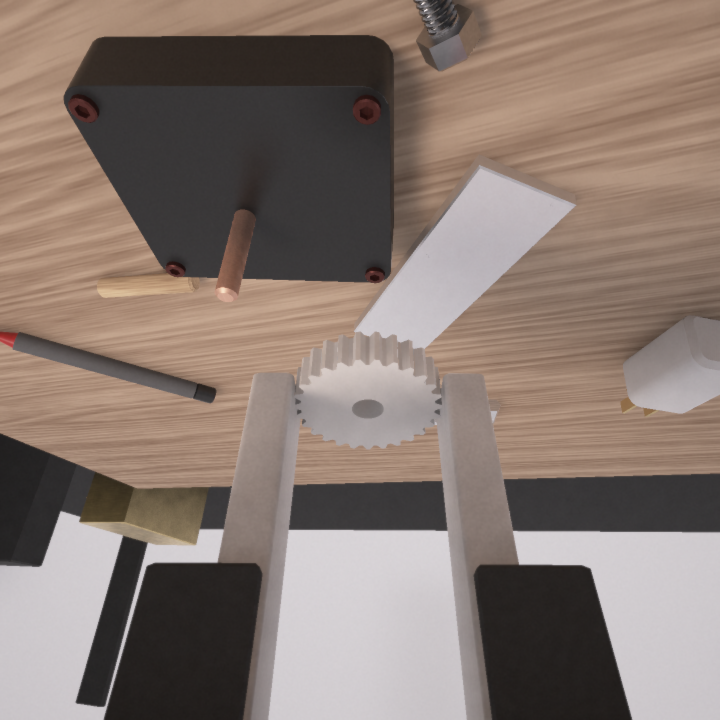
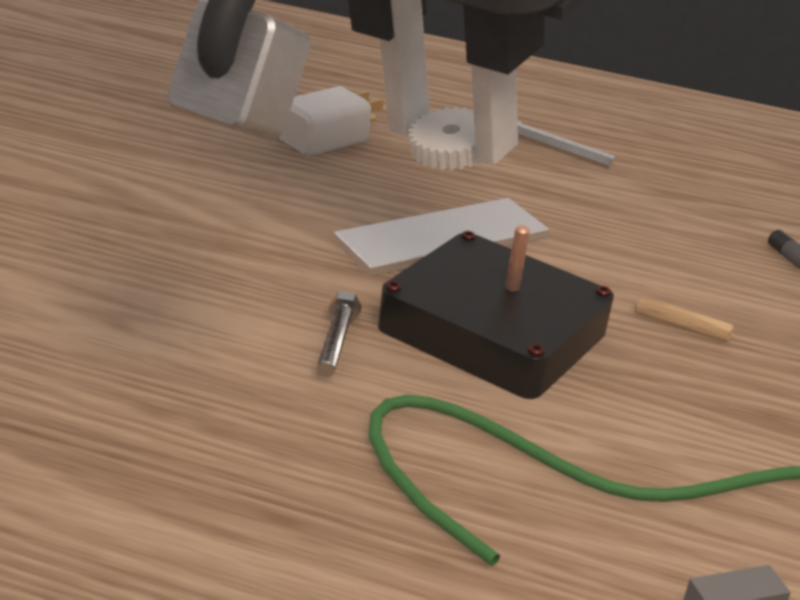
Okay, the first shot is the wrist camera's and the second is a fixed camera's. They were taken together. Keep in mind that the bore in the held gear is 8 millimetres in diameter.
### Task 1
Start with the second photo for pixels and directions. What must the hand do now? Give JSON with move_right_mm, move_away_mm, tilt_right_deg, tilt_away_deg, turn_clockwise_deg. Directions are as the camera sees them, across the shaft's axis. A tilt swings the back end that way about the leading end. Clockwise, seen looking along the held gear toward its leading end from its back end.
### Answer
{"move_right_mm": 35.9, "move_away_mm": -21.5, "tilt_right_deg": 10, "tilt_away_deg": 9, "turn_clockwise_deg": 0}
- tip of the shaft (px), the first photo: [225, 297]
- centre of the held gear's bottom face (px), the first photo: [368, 381]
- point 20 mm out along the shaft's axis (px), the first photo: [210, 359]
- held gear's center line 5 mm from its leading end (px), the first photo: [367, 397]
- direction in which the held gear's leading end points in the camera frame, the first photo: [0.01, -0.75, 0.66]
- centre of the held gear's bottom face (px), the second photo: [452, 146]
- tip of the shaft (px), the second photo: [522, 227]
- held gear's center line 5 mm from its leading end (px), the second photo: [451, 136]
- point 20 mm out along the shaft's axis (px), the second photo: [530, 186]
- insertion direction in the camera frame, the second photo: [-0.11, 0.84, 0.53]
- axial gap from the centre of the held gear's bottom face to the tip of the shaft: 23 mm
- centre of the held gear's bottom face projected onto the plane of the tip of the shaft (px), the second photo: [445, 193]
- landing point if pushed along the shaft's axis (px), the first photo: [373, 308]
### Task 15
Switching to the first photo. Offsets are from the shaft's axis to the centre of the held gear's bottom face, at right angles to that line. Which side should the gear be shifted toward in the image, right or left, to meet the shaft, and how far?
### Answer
Left, 41 mm
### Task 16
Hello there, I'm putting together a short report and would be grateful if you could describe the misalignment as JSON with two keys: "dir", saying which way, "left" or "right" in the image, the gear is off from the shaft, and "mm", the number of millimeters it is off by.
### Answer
{"dir": "right", "mm": 41}
